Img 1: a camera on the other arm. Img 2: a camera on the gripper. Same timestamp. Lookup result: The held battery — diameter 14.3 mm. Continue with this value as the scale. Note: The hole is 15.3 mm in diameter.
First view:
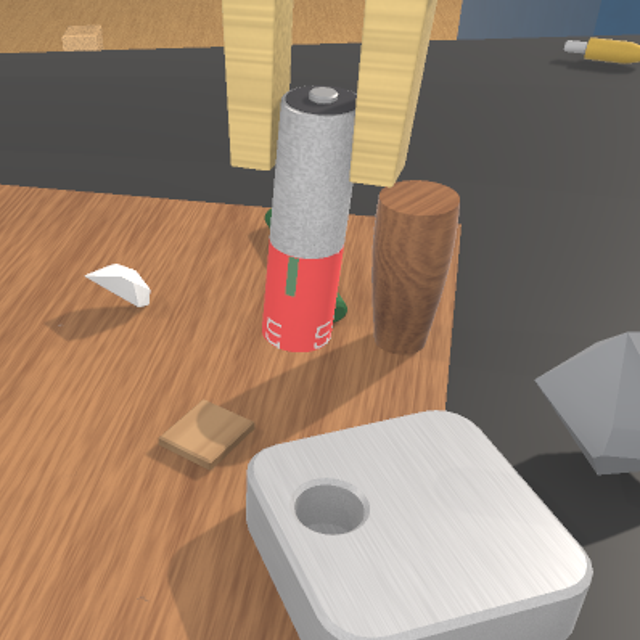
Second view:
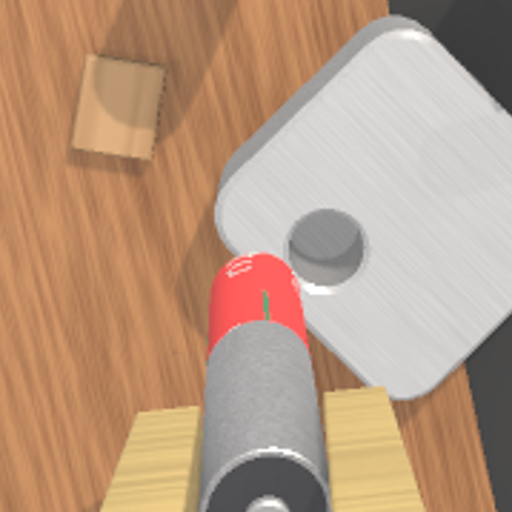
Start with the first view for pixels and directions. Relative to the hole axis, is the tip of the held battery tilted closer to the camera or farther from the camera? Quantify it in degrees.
1 degree farther
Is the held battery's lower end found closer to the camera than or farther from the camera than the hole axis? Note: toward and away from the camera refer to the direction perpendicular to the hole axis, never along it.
Farther
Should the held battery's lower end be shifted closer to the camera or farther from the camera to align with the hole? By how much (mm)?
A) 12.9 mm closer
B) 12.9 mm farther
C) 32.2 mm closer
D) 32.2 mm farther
A
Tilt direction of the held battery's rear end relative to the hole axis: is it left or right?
Right
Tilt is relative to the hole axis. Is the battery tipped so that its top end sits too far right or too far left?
right
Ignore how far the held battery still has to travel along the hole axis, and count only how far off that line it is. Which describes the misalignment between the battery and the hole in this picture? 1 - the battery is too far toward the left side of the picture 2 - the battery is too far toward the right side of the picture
1
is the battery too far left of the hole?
yes
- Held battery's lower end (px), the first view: [296, 333]
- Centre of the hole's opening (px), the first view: [329, 505]
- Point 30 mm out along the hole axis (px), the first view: [338, 400]
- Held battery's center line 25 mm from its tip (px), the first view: [308, 227]
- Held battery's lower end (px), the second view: [255, 295]
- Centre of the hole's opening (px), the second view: [326, 252]
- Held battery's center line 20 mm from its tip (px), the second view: [258, 363]
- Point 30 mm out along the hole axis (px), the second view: [335, 328]
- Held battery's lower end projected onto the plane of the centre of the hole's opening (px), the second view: [260, 208]
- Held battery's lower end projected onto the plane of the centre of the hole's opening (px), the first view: [289, 462]
